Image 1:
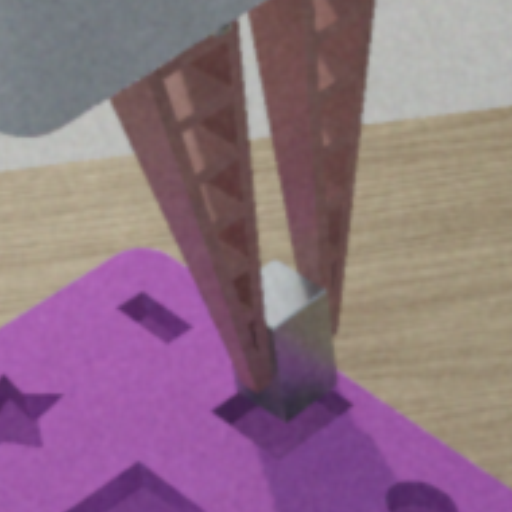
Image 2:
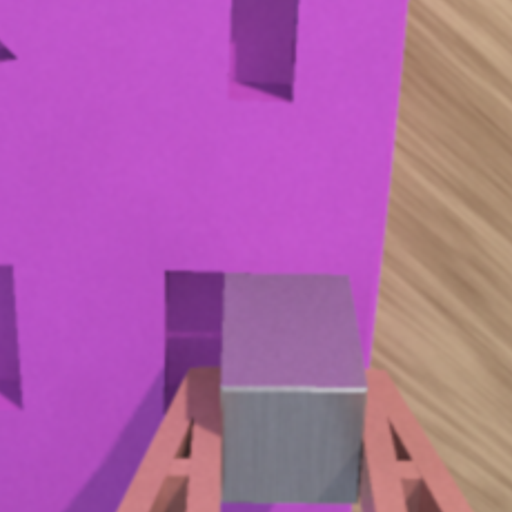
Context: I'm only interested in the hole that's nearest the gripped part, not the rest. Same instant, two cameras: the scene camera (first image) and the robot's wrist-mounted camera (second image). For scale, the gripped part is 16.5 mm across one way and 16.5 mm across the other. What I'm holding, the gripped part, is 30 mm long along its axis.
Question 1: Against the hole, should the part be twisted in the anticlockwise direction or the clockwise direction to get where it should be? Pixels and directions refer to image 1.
clockwise
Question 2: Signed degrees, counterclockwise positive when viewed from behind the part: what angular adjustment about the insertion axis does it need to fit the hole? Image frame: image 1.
-2
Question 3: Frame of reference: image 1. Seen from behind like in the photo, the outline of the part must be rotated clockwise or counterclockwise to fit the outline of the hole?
clockwise
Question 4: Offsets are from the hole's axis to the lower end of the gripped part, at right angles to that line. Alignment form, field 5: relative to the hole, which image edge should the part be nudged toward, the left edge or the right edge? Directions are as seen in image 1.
Left edge
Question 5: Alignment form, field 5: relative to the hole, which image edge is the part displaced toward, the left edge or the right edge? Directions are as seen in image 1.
Right edge
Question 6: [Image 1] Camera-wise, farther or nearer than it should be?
Farther
